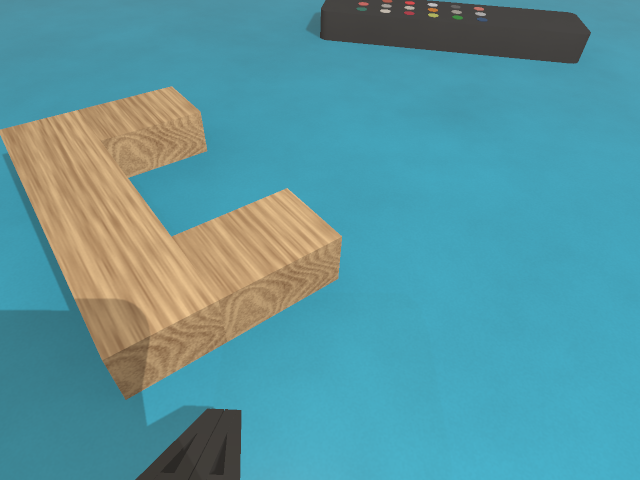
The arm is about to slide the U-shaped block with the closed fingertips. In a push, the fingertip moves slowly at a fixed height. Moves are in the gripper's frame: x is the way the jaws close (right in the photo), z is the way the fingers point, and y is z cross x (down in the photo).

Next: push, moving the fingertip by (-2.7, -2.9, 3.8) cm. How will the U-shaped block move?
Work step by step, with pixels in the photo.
The push goes from (224, 437) to (164, 269).
In the photo, it goes mostly up.
The center of mass is at (137, 205). Projected to the push's height, it's at (136, 201).
The push's line passes through the center of mass.
Pushing up, through the center of mass, slides it with almost no turn.
Answer: It slides along with almost no turn.
